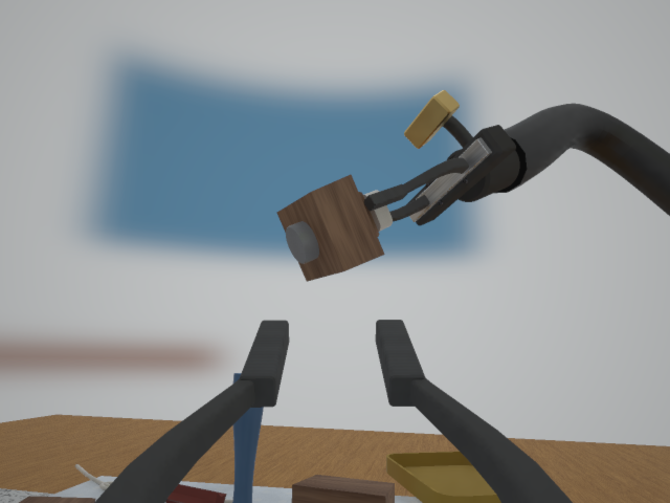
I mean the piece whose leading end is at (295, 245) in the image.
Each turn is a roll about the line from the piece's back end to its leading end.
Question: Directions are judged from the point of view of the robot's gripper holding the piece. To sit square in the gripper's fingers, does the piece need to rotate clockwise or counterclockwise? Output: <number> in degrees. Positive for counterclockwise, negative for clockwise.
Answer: -17
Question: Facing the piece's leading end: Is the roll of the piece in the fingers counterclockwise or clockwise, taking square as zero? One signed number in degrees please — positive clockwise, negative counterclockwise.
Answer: 17
